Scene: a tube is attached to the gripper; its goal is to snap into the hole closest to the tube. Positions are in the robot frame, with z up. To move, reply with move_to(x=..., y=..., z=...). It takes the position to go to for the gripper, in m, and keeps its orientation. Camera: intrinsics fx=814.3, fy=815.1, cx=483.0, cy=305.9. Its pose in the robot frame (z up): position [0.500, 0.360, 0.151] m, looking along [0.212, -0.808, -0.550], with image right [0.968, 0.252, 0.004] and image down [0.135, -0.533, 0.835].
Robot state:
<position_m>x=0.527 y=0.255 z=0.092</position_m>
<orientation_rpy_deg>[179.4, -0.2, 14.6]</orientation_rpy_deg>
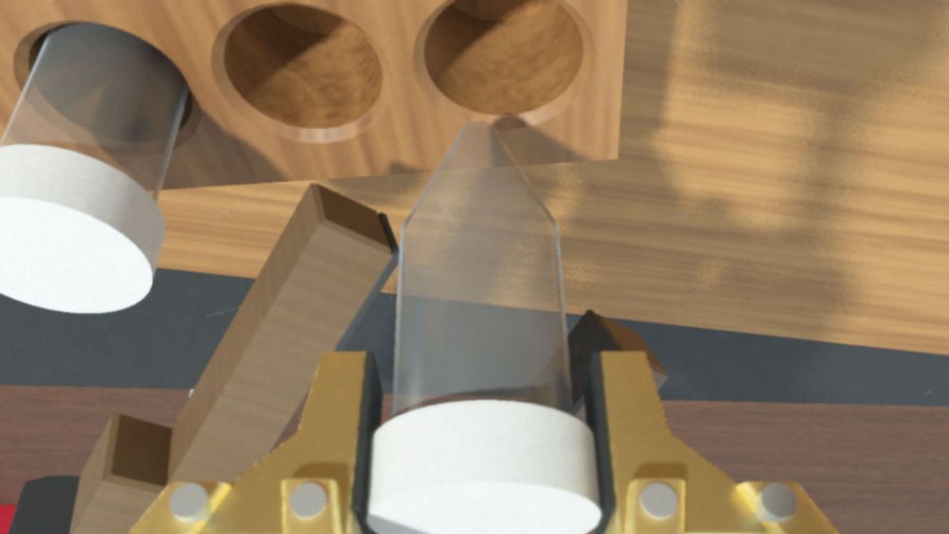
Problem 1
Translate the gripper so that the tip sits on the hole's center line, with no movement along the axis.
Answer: move_to(x=0.530, y=0.262, z=0.092)
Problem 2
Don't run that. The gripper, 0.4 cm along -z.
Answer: move_to(x=0.527, y=0.255, z=0.088)
